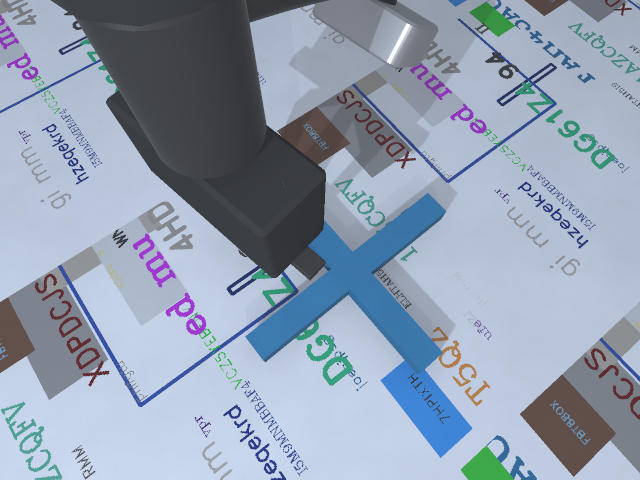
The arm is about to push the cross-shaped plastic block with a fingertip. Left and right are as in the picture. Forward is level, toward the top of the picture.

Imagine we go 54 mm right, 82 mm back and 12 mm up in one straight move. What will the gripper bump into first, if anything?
The cross-shaped plastic block
